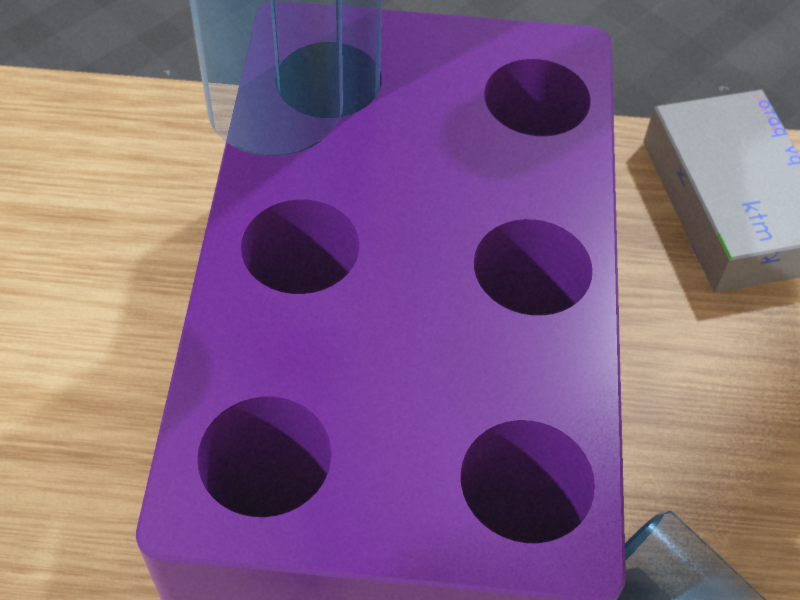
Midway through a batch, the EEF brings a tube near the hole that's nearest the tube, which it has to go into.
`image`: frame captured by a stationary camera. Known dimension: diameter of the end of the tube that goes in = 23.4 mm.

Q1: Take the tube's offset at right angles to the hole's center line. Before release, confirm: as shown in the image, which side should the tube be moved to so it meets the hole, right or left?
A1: Right
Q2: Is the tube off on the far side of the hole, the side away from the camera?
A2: No
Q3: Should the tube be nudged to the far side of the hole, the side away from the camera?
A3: Yes
